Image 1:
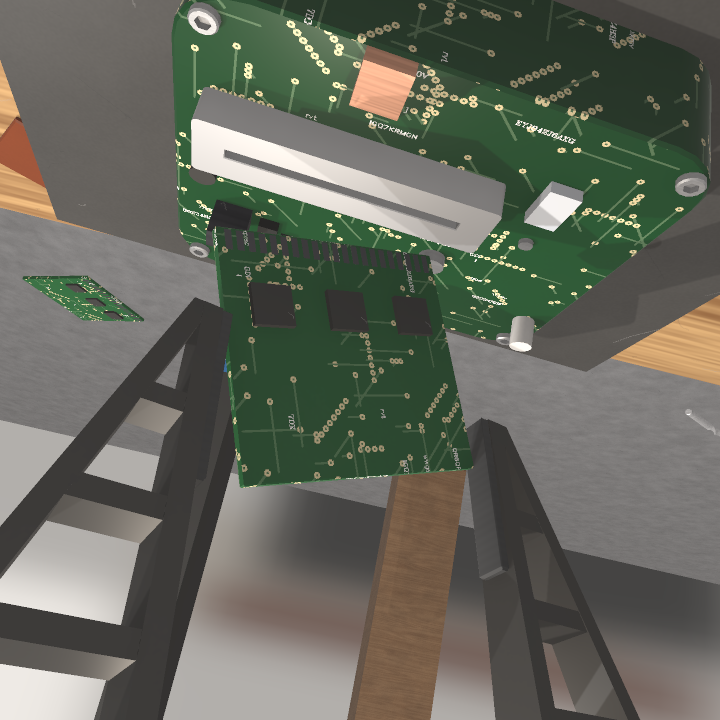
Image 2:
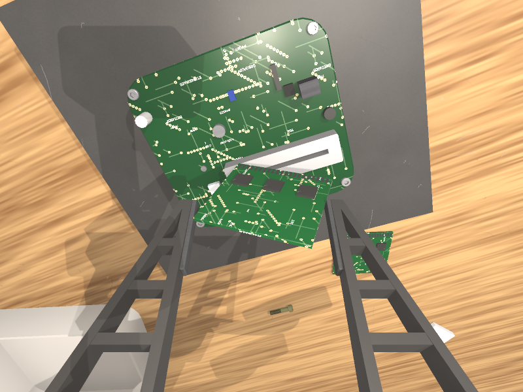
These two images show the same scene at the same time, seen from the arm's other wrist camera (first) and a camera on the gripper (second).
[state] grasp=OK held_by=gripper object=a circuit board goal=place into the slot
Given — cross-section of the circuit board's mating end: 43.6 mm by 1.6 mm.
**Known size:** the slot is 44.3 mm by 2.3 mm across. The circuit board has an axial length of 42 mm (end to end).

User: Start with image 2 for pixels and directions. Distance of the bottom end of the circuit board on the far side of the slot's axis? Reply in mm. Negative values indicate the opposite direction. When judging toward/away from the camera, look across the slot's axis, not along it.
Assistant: -1.3
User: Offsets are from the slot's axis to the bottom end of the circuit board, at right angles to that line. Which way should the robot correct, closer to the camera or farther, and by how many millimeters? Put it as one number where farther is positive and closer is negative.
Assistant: +1.3 mm
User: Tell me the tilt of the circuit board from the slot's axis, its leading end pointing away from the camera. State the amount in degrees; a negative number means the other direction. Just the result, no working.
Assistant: -3
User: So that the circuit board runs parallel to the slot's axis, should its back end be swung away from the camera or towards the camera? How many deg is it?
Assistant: Towards, 3 degrees
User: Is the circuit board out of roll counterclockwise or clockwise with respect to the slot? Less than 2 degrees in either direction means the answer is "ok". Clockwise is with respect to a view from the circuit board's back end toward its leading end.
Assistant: Clockwise
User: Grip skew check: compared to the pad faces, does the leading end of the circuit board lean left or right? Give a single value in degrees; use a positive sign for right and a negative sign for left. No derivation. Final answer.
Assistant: 20
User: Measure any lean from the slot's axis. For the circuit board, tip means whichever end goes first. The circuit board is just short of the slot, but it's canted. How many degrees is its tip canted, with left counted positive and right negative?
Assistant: -21°
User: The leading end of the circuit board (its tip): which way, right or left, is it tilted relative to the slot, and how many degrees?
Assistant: Right, 21°
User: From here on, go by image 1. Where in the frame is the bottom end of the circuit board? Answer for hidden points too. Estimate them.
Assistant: [330, 243]
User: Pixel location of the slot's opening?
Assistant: [344, 191]
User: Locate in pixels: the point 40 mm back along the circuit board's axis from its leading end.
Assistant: [367, 465]
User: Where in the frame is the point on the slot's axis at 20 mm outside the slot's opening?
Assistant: [320, 286]
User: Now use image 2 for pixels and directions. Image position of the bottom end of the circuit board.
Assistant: [283, 171]
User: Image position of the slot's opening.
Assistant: [282, 165]
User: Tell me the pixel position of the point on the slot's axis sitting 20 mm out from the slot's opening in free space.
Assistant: [285, 183]
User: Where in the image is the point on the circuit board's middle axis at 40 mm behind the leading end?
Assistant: [250, 229]
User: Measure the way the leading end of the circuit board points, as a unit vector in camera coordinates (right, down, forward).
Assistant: [0.34, -0.56, 0.76]
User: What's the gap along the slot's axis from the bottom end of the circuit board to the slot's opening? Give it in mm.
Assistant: 10.5 mm
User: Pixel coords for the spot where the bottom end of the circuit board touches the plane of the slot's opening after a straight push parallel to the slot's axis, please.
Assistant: [282, 162]
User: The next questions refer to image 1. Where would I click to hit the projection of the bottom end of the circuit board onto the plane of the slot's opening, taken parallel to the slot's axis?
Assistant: [342, 195]
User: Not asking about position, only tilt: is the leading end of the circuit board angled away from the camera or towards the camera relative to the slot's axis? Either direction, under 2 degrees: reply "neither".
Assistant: neither
